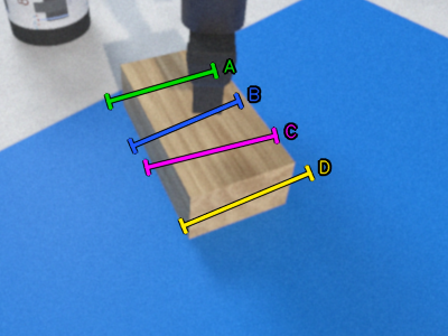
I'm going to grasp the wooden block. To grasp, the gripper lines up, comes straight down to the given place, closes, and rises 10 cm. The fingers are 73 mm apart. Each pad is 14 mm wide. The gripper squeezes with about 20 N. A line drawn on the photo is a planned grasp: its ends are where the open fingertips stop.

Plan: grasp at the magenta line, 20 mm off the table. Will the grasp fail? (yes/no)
no
